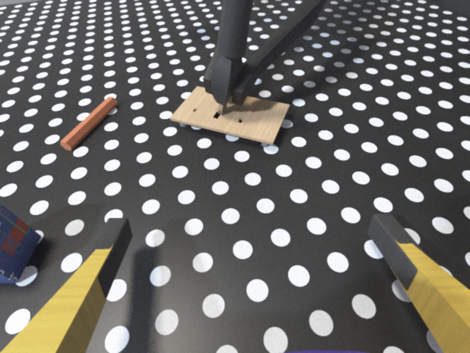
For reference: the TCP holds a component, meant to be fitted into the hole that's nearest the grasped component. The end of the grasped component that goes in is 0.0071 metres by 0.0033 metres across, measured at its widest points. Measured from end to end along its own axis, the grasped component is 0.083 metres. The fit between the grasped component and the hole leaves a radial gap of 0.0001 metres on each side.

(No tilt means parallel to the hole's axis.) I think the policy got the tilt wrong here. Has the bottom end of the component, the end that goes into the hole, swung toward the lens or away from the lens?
away

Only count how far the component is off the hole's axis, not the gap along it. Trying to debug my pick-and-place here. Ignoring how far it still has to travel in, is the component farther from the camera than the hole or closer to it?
Farther

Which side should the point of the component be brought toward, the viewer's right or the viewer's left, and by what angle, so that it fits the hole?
The viewer's right, 11°

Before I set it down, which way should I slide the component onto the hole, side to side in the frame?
Left

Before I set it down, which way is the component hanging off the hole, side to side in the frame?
Right

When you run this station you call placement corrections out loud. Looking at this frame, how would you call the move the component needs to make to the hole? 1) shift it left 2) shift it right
1
